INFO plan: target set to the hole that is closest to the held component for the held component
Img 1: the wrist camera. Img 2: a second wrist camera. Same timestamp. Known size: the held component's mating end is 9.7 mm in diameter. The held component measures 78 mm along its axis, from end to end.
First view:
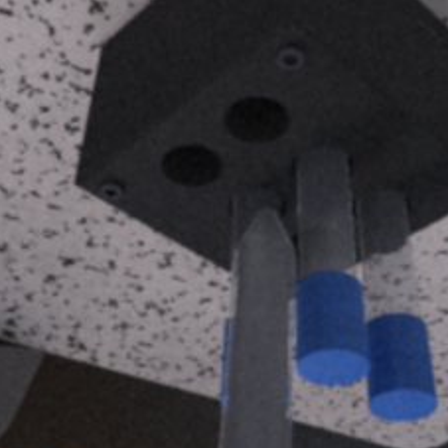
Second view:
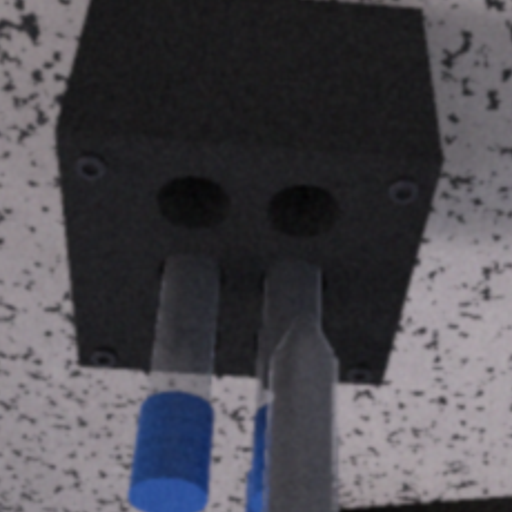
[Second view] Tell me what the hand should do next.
Shift the held component 2.3 mm to the near side. Then guide it straight in.
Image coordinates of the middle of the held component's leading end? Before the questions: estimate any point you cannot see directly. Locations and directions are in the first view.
x=267, y=211
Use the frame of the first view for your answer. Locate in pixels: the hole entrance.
x=256, y=120
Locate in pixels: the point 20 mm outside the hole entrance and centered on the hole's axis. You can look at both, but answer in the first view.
x=255, y=205
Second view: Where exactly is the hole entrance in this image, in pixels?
x=303, y=211
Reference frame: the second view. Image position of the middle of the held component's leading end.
x=305, y=317
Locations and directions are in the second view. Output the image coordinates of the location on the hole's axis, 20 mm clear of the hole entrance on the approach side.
x=302, y=306
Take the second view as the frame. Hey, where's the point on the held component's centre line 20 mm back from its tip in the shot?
x=302, y=428
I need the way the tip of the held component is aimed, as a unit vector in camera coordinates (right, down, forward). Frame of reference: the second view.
[0.03, -0.70, 0.71]
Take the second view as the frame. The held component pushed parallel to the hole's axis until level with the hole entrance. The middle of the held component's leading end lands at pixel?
x=305, y=221
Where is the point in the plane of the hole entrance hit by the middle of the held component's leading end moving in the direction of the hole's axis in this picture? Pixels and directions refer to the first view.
x=267, y=125
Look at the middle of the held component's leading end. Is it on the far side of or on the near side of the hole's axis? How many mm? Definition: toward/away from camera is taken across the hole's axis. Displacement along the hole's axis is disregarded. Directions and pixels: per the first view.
far side, 1.2 mm
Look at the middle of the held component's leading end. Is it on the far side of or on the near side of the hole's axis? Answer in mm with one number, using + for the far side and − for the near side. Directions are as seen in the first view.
1.2
